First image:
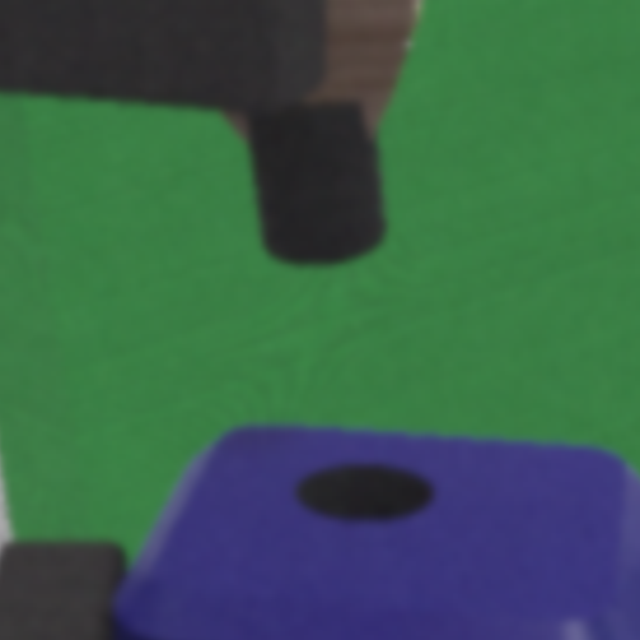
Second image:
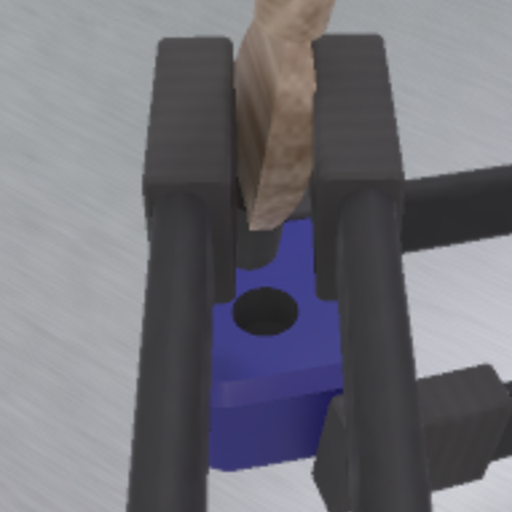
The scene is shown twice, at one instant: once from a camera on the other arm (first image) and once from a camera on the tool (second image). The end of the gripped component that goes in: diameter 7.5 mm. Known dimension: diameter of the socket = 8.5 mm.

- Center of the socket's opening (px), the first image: (364, 492)
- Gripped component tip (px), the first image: (324, 240)
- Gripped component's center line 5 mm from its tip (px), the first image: (315, 163)
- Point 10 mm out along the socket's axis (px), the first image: (367, 337)
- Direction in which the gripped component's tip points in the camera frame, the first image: [0.09, 0.82, 0.57]
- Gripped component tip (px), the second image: (245, 246)
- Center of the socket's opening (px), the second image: (265, 311)
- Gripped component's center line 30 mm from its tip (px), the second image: (285, 45)
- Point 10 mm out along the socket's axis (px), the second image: (263, 256)
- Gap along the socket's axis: 15.0 mm
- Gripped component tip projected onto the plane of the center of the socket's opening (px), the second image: (249, 331)
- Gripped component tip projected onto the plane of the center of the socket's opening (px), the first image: (323, 471)
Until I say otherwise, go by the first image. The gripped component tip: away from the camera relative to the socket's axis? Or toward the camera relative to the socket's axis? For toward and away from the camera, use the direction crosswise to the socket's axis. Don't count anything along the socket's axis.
Away
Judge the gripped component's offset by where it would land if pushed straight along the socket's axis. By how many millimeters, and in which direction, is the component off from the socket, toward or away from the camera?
3.0 mm away from the camera
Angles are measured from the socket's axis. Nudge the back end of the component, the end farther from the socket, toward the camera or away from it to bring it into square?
Away from it
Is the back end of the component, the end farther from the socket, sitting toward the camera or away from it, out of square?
Toward the camera
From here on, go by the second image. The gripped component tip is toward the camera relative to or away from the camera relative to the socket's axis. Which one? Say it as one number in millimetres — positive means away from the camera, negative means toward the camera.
-3.4
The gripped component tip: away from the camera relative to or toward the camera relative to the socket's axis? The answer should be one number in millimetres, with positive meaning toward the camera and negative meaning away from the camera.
3.4
